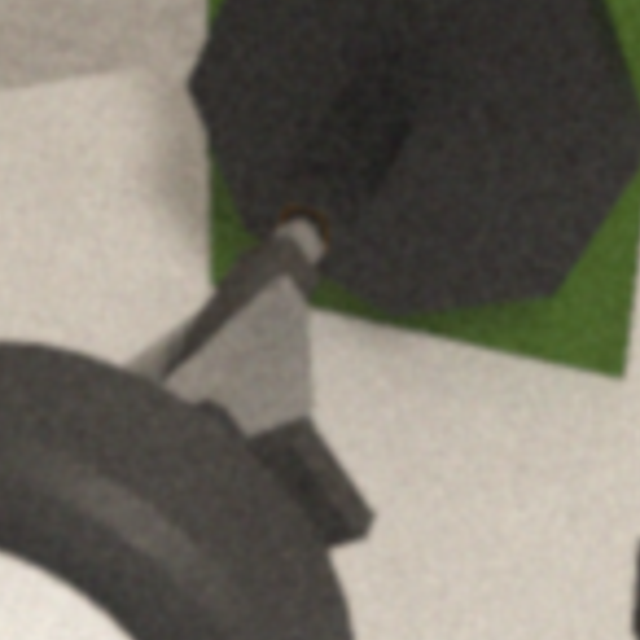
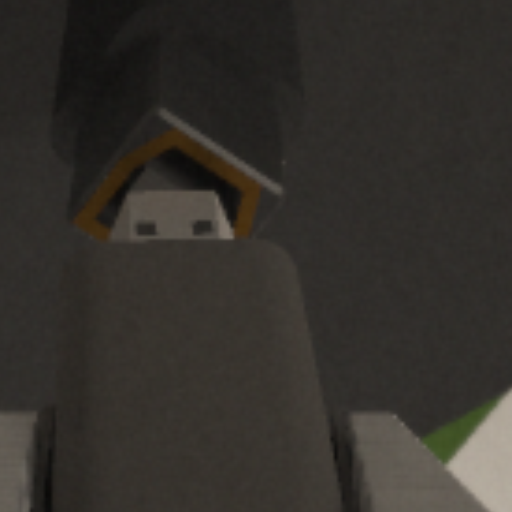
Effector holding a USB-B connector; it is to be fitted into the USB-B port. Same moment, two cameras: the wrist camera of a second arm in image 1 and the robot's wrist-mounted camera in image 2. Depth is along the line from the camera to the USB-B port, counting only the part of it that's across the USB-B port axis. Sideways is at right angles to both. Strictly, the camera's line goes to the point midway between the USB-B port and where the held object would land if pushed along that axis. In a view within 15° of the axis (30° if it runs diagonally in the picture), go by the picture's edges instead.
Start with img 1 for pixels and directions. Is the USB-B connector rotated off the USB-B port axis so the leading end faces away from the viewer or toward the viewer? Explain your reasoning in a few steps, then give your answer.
Leading end at (299, 238)
10 mm back along its center line: (283, 263)
If it were straight, that would be at (282, 265)
The difference has a component of 2.4 px toward the viewer
At about 4.02 px/mm, that's 2.4 / 4.02 = 0.6 mm
Its back end leans asin(0.6 / 10) = 3° that way, so its leading end points away from the viewer
Final answer: away
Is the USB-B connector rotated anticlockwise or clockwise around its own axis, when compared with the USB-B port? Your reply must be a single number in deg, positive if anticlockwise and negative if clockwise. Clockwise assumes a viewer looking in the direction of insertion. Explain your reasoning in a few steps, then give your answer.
Across its leading end, its midline runs from (289, 223) to (308, 253)
Matched to the USB-B port, that would run from (299, 222) to (298, 254)
So it's rolled about 36° anticlockwise
Final answer: 36
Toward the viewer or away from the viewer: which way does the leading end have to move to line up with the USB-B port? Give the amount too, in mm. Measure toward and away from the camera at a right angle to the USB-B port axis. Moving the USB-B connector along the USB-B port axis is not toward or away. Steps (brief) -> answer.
Img 1: leading end at (299, 238), USB-B port at (304, 227)
Img 2: leading end at (171, 241), USB-B port at (176, 210)
Let g be the gap along the axis, d the offset away from img 1's camera, and s the offset to the right in img 1
s ≈ 0.3 mm
In img 1 it looks 2.4 mm out along the axis: 0.61 g + 0.8 d = 2.4
In img 2 it looks -0.3 mm across the axis (right is positive): -0.87 d + 0.49 s = -0.3
Solving: g = 3.3 mm, d = 0.5 mm
Final answer: toward, 0.5 mm
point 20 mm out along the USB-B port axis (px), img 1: (270, 281)
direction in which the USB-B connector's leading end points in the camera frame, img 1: [0.37, -0.35, 0.86]
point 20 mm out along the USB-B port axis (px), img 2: (173, 375)
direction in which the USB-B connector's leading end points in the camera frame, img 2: [-0.05, -0.20, 0.98]
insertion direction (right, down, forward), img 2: [0.00, -0.24, 0.97]
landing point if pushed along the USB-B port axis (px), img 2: (171, 217)
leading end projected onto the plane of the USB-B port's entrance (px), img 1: (304, 230)
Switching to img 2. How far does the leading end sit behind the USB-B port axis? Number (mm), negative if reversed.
0.5
